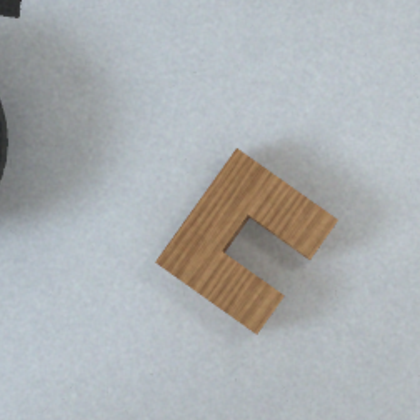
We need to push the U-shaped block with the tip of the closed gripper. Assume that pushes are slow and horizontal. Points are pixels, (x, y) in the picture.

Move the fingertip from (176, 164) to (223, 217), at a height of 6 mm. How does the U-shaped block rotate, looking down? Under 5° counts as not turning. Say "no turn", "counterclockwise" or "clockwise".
no turn
